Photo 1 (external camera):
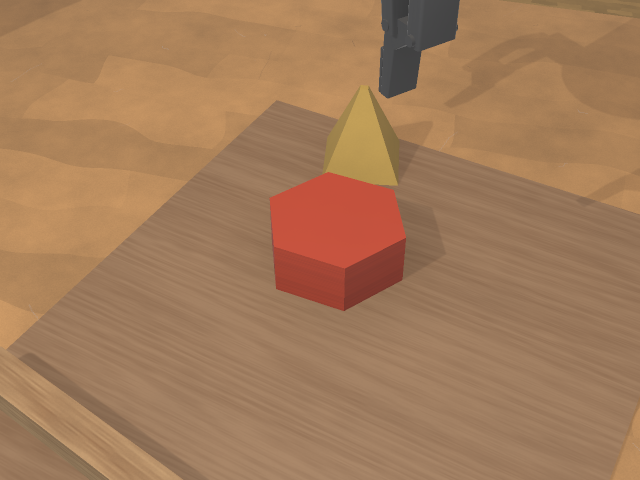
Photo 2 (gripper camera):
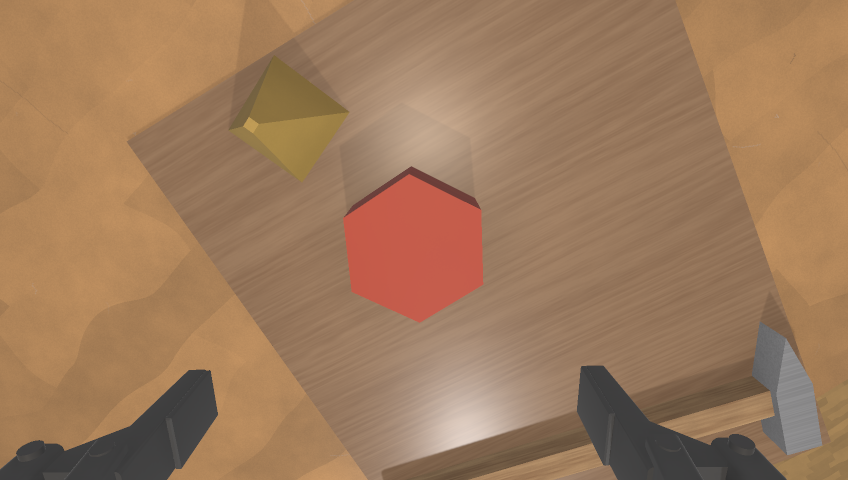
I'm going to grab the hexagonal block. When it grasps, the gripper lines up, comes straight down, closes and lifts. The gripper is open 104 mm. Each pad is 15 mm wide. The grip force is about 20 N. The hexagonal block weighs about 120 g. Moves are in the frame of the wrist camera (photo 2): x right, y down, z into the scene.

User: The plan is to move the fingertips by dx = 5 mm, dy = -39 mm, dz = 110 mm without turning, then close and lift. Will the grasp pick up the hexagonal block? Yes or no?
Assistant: Yes
